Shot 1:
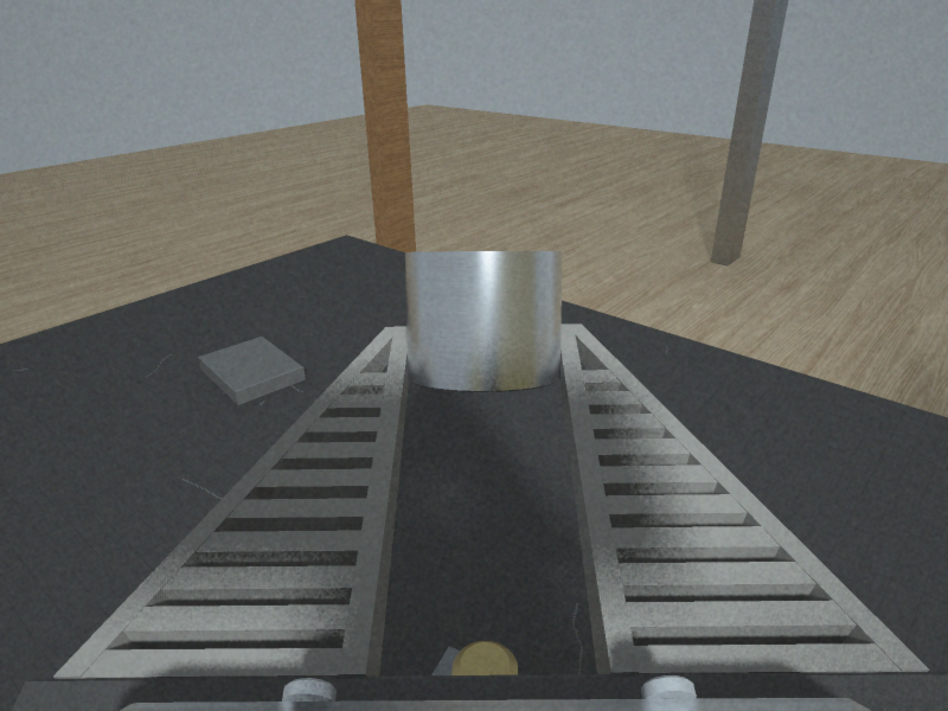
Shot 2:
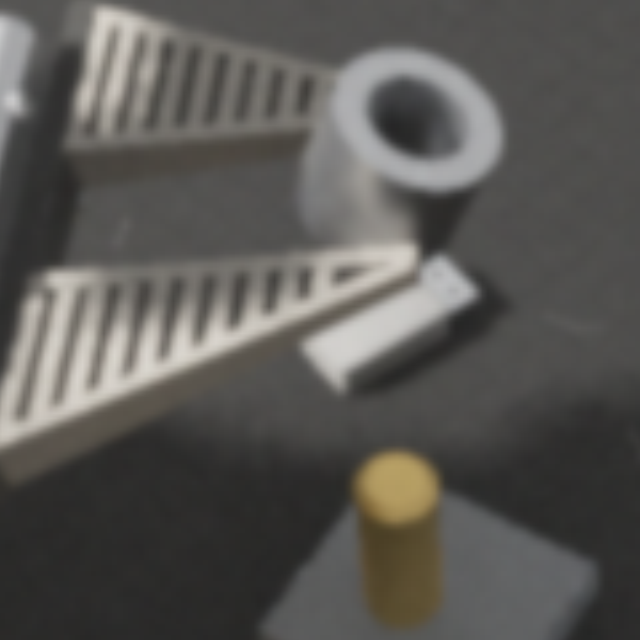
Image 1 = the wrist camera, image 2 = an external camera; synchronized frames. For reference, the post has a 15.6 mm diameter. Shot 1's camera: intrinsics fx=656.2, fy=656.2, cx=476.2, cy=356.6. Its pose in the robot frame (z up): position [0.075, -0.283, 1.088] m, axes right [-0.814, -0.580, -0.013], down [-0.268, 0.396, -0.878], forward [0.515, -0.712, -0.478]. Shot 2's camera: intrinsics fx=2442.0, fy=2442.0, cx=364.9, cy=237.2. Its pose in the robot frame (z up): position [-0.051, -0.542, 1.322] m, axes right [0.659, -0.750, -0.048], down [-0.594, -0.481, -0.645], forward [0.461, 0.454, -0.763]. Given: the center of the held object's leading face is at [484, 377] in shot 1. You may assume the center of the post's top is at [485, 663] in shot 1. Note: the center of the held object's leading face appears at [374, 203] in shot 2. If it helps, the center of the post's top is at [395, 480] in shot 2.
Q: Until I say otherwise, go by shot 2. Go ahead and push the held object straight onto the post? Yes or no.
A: No. Swing the held object's rear end 20° to the left and 4° further from the camera, pivoting on its bottom. Then guide it straight on.
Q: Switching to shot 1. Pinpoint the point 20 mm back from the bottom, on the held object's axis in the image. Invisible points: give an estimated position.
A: [483, 263]
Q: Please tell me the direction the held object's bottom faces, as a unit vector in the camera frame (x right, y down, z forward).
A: [0.01, 0.99, 0.15]
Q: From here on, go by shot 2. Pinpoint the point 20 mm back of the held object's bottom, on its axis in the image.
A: [413, 126]
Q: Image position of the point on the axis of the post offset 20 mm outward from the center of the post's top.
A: [391, 416]
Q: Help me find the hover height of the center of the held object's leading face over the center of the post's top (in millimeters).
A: 78 mm
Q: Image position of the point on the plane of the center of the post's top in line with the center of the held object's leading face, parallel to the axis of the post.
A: [394, 481]
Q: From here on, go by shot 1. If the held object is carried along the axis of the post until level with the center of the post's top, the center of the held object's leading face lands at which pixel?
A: [486, 664]
